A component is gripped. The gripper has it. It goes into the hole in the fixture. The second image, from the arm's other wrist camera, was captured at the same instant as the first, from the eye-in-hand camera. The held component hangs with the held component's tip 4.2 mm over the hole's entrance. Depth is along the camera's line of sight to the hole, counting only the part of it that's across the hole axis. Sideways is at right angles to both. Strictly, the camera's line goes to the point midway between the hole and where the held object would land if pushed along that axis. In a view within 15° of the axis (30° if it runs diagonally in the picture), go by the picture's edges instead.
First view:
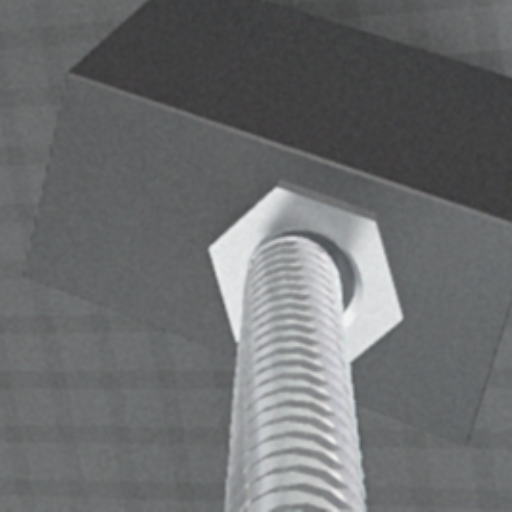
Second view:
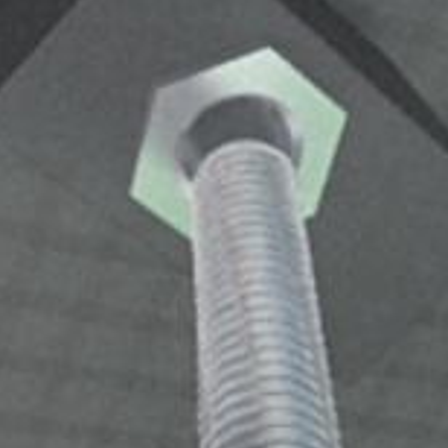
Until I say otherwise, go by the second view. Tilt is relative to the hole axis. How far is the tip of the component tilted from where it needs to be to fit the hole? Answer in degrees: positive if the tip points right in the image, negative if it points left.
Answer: +11°

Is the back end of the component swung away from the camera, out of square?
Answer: No

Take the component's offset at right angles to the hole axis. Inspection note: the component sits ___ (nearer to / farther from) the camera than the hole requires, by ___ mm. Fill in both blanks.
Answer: Farther from, 2.6 mm

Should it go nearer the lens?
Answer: Yes
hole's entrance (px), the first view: [304, 282]
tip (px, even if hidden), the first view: [291, 281]
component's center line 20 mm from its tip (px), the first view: [292, 350]
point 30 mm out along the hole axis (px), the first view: [267, 410]
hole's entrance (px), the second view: [238, 154]
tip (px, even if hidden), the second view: [245, 185]
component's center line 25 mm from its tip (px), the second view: [253, 278]
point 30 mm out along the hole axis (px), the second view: [297, 261]
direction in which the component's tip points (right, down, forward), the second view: [0.00, -0.54, 0.84]
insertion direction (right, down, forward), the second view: [-0.22, -0.53, 0.82]
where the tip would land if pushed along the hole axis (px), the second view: [237, 172]
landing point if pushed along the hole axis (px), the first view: [295, 267]

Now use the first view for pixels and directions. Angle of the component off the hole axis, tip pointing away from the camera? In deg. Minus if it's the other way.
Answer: 9

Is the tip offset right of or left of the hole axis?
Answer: left

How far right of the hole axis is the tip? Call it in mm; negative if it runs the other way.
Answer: -2.1
